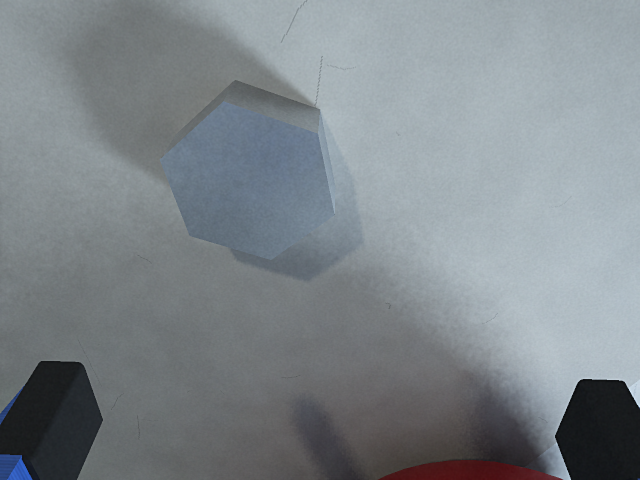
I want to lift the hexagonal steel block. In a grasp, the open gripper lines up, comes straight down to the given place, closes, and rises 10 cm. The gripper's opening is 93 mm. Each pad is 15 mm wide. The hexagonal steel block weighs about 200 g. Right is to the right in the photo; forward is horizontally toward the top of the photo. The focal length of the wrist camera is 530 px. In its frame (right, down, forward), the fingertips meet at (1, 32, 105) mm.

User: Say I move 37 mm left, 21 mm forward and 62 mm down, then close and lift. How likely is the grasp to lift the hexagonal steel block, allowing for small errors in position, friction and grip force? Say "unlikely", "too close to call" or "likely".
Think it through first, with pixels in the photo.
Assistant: Open fingertips: (29, 159) and (368, 167)
Their height above the table: 10 mm
Way in: clear.
The fingers overlap it by 6 mm from their tips.
Width at the pads: 42 mm
Once gripped, the pads press on it head-on.
Weight: about 200 g
Center of mass: (253, 173), 4 mm horizontally from the middle of where it's gripped
The pads can hold that.
Answer: likely
